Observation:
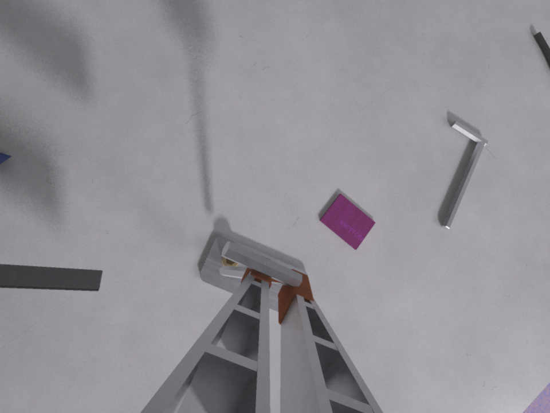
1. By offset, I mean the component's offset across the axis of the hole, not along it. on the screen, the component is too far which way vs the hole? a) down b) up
a
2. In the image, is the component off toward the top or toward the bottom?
Bottom
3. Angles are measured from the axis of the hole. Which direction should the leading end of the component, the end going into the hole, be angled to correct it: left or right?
right
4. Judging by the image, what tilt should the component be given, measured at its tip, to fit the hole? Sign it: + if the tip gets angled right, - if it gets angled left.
18°
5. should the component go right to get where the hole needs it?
yes
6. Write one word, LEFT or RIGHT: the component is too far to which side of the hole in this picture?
LEFT
